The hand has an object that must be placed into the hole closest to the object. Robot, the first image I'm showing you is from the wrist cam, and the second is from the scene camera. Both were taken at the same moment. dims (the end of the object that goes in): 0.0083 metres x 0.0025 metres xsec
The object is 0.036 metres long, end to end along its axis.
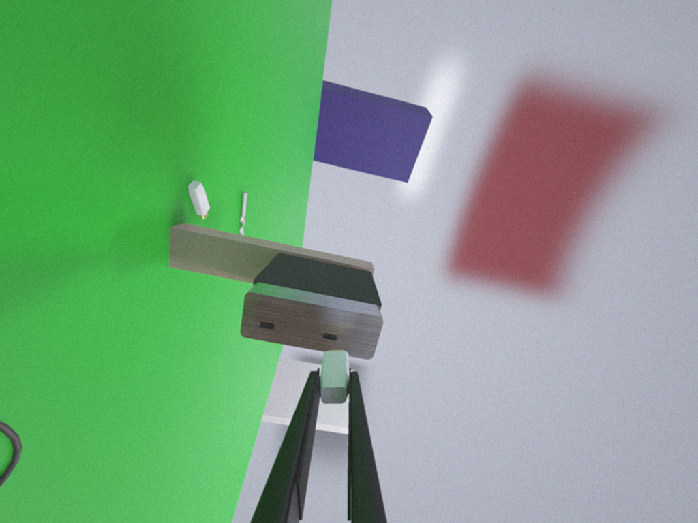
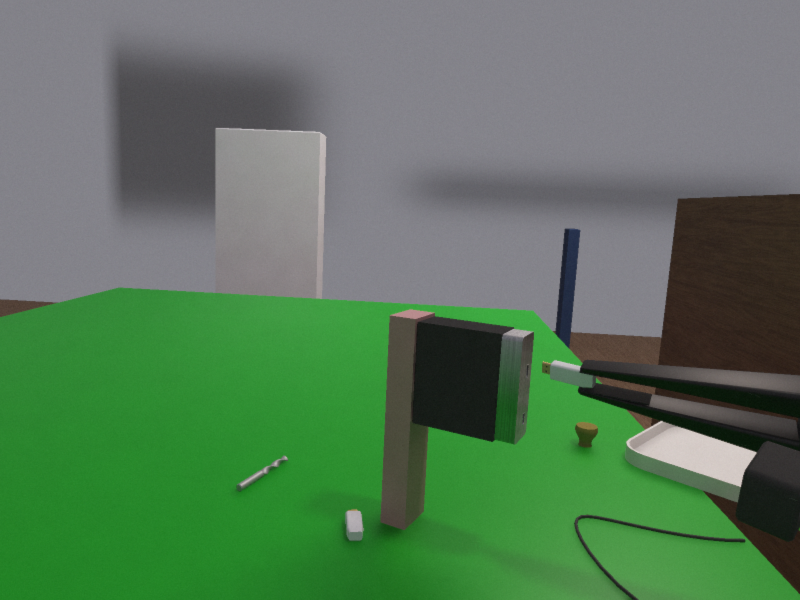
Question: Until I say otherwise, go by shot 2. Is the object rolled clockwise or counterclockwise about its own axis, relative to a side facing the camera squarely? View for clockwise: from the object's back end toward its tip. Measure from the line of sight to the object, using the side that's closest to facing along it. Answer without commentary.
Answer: counterclockwise
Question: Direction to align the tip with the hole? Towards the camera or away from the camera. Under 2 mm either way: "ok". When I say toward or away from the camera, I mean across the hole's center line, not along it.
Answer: ok
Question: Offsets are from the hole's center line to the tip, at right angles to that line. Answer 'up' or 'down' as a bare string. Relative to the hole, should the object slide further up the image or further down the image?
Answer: down
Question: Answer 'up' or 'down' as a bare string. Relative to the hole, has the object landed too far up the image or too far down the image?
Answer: up
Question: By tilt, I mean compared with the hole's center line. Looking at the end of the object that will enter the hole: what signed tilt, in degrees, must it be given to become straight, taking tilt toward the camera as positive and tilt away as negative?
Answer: 8°
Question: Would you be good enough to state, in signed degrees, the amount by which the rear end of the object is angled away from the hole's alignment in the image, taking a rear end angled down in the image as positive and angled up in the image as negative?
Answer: +4°
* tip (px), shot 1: x=336, y=351
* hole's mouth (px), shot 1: x=329, y=336
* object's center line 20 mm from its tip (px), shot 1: x=335, y=373
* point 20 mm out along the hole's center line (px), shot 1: x=327, y=360
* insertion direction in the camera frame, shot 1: [-0.02, -0.28, 0.96]
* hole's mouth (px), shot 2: x=527, y=371
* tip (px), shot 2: x=542, y=367
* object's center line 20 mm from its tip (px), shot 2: x=570, y=374
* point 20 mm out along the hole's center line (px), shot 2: x=556, y=376
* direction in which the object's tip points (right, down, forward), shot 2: [-0.80, -0.17, 0.58]
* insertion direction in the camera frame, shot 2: [-0.88, -0.11, 0.46]
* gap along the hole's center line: 9.9 mm
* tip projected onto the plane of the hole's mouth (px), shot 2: x=528, y=364
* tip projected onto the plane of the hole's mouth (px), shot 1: x=336, y=341
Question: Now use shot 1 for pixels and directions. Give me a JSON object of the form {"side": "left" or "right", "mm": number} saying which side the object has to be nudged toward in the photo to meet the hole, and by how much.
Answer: {"side": "left", "mm": 4.0}
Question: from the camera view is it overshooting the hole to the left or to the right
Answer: to the right
